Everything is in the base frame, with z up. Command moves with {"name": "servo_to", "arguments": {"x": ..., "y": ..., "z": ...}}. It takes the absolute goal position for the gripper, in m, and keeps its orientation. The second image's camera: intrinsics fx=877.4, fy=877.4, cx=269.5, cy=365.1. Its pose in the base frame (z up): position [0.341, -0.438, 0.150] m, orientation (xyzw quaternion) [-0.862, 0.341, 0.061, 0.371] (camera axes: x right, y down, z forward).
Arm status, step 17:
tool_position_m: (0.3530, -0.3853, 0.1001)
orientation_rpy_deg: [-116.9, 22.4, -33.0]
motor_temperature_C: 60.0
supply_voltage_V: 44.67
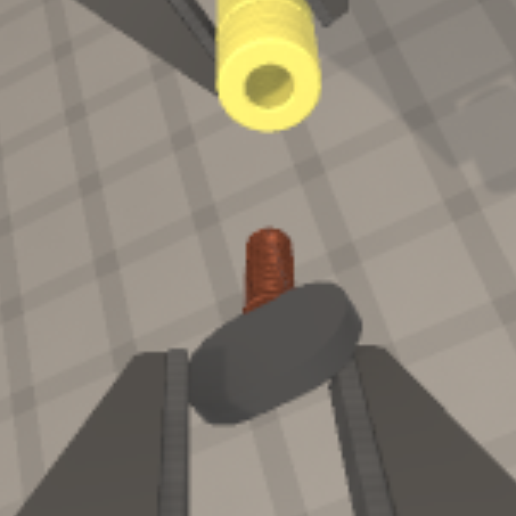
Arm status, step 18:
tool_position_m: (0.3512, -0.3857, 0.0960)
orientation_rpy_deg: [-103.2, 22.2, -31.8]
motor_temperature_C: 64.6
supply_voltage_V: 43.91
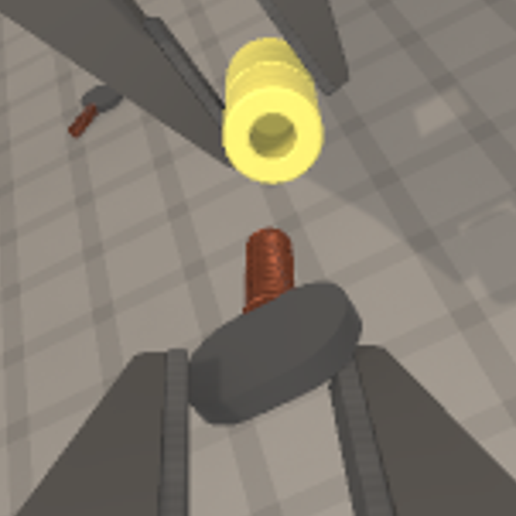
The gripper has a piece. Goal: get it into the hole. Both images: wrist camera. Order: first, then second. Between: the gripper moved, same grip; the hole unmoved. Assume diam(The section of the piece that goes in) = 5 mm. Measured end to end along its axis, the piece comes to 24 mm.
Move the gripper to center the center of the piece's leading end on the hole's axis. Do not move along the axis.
{"name": "servo_to", "arguments": {"x": 0.3523, "y": -0.3863, "z": 0.0959}}
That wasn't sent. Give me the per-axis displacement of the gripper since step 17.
(-0.0018, -0.0004, -0.0041)
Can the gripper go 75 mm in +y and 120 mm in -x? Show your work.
Now at (0.3512, -0.3857, 0.0960)
Move by (-0.1200, 0.0750, 0.0000)
x: 0.3512 - 0.1200 = 0.2312
y: -0.3857 + 0.0750 = -0.3107
z: 0.0960 + 0.0000 = 0.0960
Answer: {"name": "servo_to", "arguments": {"x": 0.2312, "y": -0.3107, "z": 0.0960}}
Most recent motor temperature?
64.6 C
